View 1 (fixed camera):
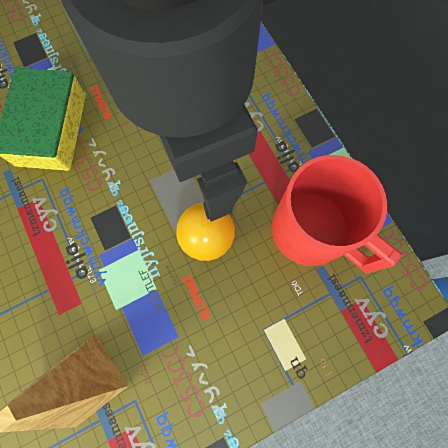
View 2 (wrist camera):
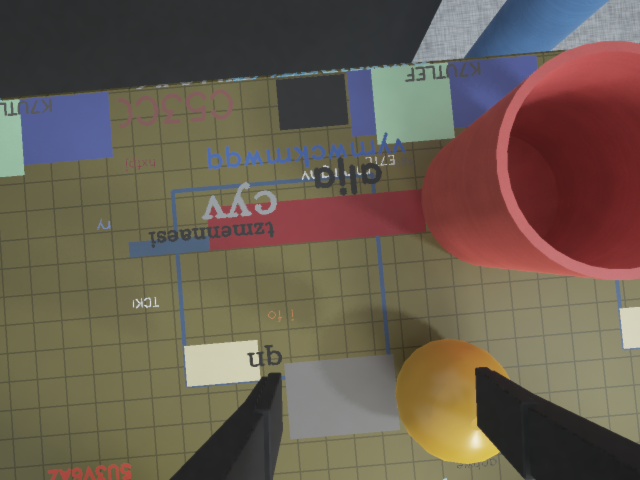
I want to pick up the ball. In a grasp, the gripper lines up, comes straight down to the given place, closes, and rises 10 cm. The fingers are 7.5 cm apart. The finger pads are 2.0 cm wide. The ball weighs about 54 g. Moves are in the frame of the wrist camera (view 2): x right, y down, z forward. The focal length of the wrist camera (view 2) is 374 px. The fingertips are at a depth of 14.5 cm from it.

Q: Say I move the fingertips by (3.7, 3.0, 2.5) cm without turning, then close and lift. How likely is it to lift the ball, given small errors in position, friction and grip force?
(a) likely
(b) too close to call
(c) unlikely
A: b

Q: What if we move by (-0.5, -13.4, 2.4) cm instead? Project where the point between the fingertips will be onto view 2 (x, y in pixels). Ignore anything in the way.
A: (359, 80)

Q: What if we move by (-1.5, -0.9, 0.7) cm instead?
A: (340, 370)

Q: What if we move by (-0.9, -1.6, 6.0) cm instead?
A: (344, 323)

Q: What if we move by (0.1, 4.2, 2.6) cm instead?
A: (371, 468)
